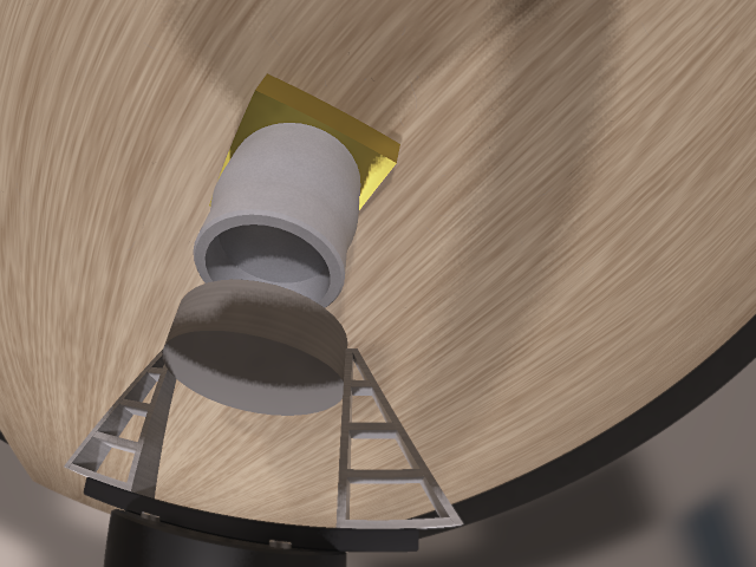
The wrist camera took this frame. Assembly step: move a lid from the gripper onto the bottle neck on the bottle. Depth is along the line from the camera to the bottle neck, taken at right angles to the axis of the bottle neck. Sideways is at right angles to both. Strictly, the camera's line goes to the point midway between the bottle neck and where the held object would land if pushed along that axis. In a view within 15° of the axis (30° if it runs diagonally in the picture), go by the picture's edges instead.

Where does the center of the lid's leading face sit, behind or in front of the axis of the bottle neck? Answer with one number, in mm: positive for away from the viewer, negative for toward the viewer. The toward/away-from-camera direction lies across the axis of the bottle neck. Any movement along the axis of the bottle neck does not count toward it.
11

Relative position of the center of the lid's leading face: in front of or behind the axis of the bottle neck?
Behind

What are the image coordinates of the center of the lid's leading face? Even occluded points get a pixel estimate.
(260, 336)

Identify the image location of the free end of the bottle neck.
(266, 274)

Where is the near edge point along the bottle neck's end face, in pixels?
(280, 218)

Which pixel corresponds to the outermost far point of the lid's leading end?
(252, 371)

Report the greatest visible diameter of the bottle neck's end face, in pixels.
149 px

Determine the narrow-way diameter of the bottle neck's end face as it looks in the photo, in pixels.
99 px

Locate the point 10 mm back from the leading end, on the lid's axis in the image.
(255, 363)

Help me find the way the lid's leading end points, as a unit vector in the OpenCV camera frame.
[0.00, -0.76, 0.65]

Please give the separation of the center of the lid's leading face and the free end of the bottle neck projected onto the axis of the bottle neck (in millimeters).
17 mm

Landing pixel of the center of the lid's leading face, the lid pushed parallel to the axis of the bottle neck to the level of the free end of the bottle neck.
(270, 295)

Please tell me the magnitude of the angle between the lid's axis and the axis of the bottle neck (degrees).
0 deg
